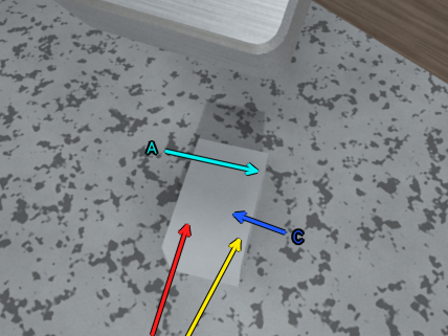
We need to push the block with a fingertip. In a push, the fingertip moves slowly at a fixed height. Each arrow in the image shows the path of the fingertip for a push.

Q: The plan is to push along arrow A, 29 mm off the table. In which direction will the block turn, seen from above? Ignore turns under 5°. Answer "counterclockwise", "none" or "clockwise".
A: clockwise
